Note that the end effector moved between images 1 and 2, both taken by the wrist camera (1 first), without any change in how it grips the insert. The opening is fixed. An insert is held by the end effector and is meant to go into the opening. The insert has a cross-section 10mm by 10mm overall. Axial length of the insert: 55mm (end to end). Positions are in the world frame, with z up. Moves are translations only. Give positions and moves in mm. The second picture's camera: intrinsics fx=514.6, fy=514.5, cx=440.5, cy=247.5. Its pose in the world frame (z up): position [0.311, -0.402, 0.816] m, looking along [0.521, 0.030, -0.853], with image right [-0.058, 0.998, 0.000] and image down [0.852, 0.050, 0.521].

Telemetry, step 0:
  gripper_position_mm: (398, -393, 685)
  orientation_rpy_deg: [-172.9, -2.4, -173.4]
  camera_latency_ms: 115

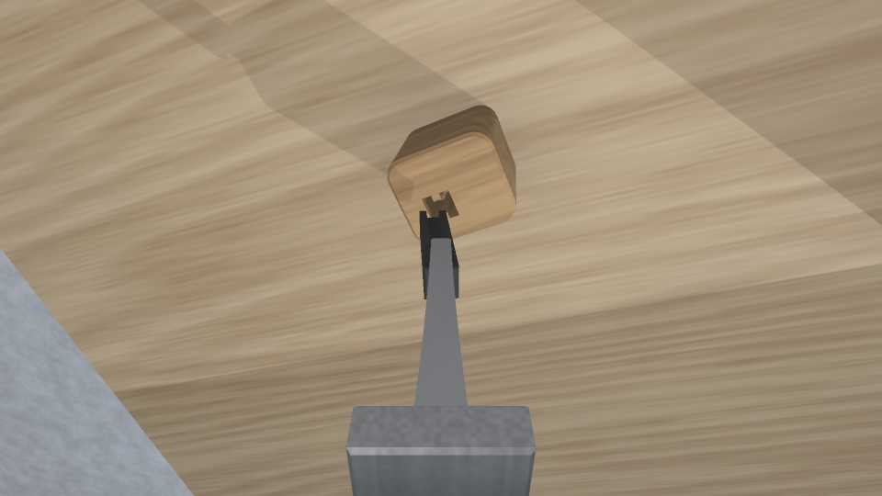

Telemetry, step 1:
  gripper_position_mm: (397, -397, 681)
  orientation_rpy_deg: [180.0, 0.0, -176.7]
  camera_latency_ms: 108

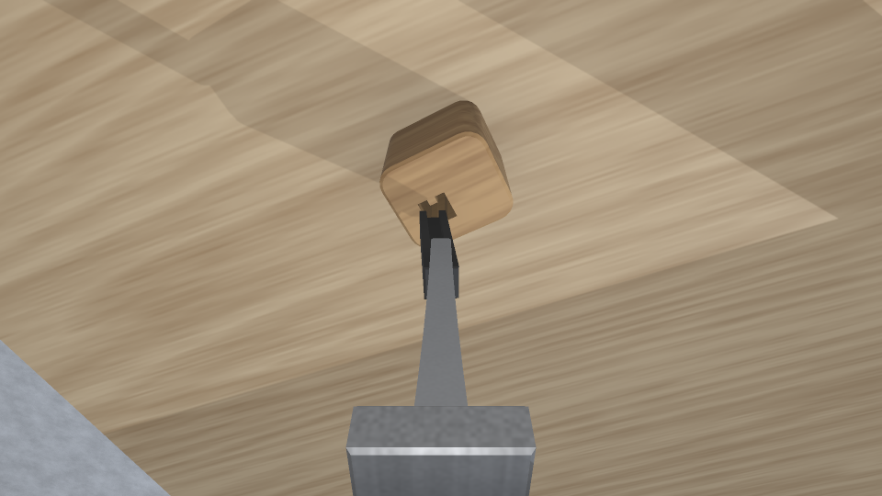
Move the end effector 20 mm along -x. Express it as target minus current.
(-20, 0, 0)
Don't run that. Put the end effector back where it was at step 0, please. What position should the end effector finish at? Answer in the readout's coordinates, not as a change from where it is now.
(398, -393, 685)
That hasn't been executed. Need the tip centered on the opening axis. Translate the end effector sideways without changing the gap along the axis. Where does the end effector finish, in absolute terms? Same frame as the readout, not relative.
(394, -395, 681)
